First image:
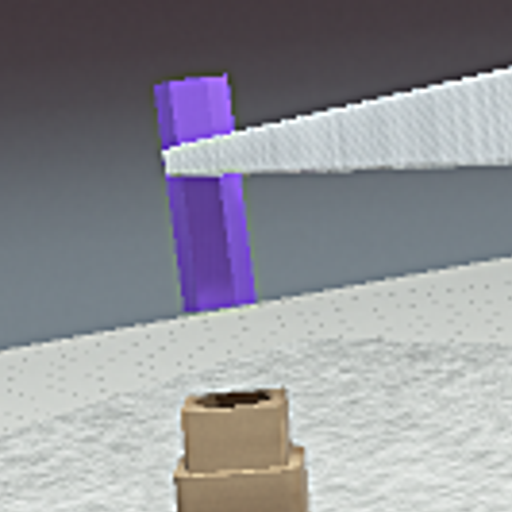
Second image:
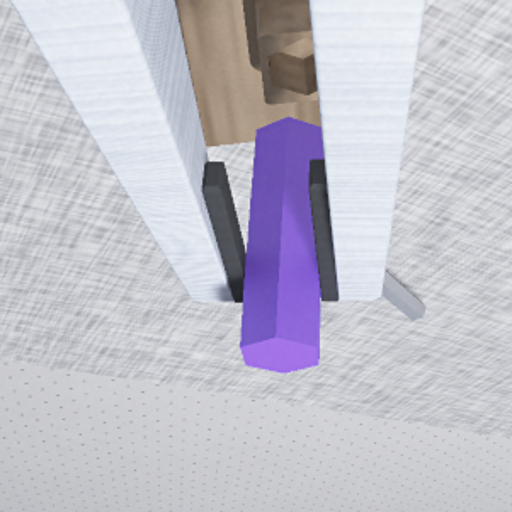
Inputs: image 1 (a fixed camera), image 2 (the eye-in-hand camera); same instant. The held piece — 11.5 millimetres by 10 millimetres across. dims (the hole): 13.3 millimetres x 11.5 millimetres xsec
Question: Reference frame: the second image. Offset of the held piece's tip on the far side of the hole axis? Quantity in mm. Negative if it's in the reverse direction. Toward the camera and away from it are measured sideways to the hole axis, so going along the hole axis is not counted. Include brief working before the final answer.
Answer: The second image: tip at (291, 140), hole at (306, 67)
The first image: tip at (220, 307), hole at (233, 399)
Let g be the gap along the axis, d the offset away from the second image's camera, and s the offset to the right in the second image
s ≈ -3.4 mm
In the second image it looks 10.7 mm out along the axis: 0.71 g + 0.71 d + 0.01 s = 10.7
In the first image it looks -0.8 mm across the axis (right is positive): -1.0 d - 0.07 s = -0.8
Solving: g = 14.1 mm, d = 1.0 mm
So: 1.0

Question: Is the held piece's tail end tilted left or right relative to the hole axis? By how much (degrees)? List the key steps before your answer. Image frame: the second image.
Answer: Tip at (291, 140)
30 mm back along its center line: (281, 317)
If it were straight, that would be at (309, 310)
The difference has a component of 28.0 px left
At about 7.47 px/mm, that's 28.0 / 7.47 = 3.7 mm
Its tail end leans asin(3.7 / 30) = 7° that way, so its tip points right
So: left, 7 deg

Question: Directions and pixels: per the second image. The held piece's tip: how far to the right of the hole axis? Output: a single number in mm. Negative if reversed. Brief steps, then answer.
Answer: Tip at (291, 140), hole at (306, 67)
Gap along the axis ≈ 14.2 mm
Pushed straight in, it lands at (285, 74)
Its miss has a component of 21.7 px left
Scale that way ≈ 6.35 px/mm
Offset = 21.7 / 6.35 = 3.4 mm
So: -3.4

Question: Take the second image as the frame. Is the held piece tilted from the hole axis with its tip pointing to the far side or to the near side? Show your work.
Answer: Tip at (291, 140)
30 mm back along its center line: (281, 317)
If it were straight, that would be at (309, 310)
The difference has a component of 5.1 px to the far side
At about 3.74 px/mm, that's 5.1 / 3.74 = 1.4 mm
Its tail end leans asin(1.4 / 30) = 3° that way, so its tip points to the near side
So: near side

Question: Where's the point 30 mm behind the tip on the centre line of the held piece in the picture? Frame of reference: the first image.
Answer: (195, 117)

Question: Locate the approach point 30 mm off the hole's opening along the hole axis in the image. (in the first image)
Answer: (215, 210)

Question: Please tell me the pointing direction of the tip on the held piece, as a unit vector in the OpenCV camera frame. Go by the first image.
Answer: [0.13, 0.99, 0.03]

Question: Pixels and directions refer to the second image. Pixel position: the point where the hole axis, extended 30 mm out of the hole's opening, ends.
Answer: (323, 217)

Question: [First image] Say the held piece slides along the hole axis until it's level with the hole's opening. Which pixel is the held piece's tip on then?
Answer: (228, 396)

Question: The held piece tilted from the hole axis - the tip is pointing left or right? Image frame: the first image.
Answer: right

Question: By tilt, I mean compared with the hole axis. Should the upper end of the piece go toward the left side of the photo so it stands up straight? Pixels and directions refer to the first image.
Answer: No
